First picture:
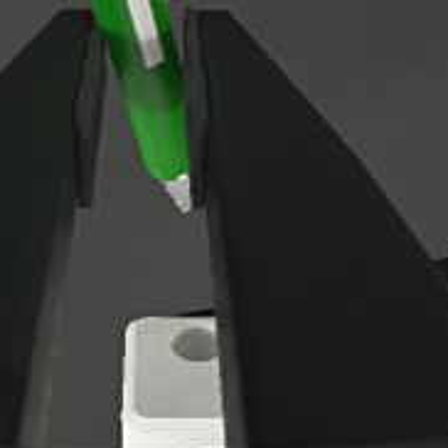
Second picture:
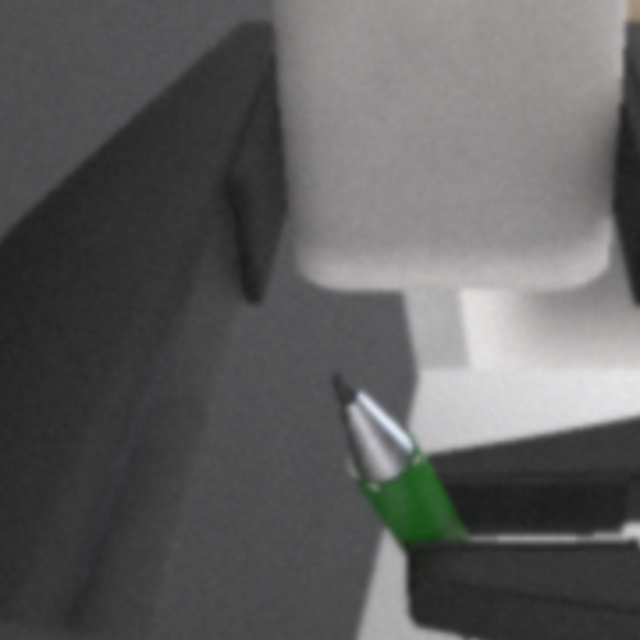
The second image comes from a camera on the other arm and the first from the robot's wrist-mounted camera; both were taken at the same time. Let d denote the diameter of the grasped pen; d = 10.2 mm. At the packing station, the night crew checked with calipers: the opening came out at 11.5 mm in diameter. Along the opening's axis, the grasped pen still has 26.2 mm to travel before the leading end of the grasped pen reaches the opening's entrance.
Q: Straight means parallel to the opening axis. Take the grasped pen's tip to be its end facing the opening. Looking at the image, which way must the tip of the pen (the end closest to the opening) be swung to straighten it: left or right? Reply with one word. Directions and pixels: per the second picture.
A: right

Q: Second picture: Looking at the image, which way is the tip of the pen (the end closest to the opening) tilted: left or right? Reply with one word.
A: left

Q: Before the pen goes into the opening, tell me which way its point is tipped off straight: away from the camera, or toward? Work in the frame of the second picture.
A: Toward

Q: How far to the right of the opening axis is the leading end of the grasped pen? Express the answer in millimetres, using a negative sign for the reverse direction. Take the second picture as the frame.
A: -8

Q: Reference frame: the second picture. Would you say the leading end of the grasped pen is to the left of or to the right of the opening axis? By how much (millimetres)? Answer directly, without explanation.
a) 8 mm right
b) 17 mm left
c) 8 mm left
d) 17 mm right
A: c

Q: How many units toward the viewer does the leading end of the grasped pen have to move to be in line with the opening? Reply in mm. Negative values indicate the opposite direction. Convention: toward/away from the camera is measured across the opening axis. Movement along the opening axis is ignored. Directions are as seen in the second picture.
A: 3

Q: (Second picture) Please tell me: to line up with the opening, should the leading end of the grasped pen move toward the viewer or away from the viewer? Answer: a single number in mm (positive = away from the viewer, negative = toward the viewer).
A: -3
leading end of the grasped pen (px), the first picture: (191, 219)
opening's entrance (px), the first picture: (197, 341)
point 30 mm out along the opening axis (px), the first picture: (205, 229)
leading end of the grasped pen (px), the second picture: (336, 375)
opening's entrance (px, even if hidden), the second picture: (392, 207)
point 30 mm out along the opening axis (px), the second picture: (399, 410)
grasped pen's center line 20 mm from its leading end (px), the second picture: (385, 460)
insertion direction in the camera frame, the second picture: [0.00, -0.92, -0.39]
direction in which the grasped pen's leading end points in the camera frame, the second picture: [-0.28, -0.78, -0.56]
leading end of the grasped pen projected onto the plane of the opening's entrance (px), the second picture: (323, 196)
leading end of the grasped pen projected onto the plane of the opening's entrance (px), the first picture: (185, 314)
